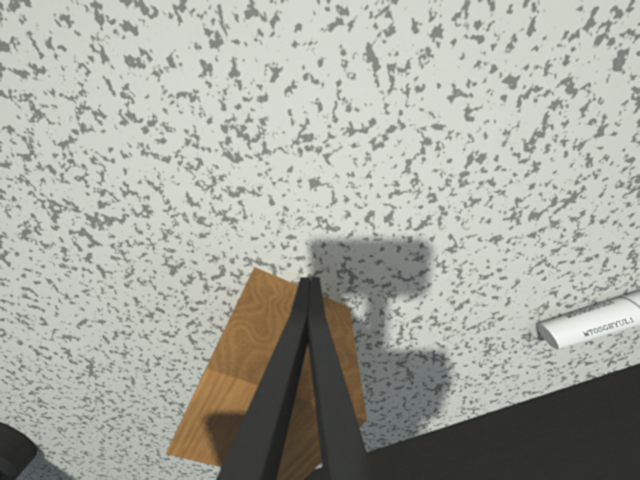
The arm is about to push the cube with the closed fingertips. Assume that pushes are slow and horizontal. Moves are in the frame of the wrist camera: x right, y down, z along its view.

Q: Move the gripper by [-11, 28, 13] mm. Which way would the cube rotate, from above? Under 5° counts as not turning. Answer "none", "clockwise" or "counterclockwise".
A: none

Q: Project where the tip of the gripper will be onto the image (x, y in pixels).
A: [290, 339]

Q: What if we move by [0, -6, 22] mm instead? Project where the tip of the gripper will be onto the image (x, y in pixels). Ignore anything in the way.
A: [311, 271]

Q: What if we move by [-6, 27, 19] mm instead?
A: [301, 334]

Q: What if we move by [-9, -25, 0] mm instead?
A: [291, 237]

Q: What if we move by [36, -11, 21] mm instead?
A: [376, 262]

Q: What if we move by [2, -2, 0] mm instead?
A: [314, 287]

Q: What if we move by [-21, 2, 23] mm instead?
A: [274, 285]
